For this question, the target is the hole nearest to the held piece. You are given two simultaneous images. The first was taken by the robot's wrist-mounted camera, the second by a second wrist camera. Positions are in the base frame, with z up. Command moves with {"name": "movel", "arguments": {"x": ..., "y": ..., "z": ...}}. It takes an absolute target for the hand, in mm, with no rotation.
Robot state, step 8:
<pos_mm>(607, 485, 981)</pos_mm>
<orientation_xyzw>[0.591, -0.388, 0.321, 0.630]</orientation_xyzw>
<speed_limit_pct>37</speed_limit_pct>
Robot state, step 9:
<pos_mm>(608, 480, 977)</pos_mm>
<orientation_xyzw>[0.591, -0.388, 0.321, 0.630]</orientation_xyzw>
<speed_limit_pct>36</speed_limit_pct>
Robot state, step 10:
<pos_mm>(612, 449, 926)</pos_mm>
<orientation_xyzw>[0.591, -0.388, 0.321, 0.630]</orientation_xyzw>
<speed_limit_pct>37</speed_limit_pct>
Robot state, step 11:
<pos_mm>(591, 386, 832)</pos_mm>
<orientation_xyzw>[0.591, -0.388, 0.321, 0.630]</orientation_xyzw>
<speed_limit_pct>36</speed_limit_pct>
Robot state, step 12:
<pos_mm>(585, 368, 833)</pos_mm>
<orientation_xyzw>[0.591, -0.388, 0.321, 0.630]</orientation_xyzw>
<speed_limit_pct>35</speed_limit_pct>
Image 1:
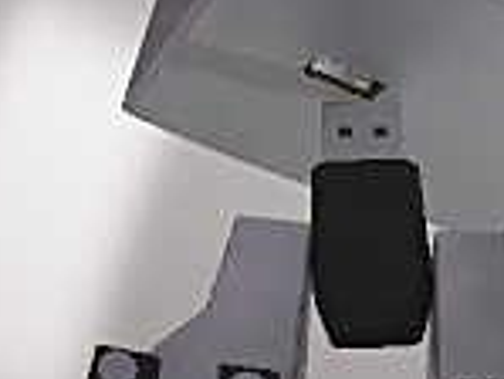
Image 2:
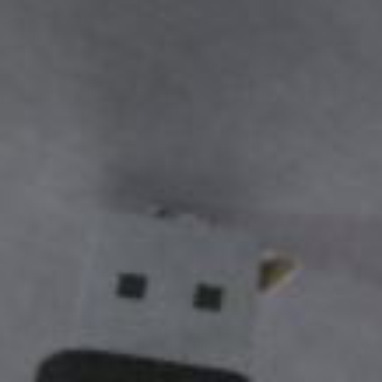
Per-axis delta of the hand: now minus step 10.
(-27, -81, -93)

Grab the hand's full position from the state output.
(585, 368, 833)
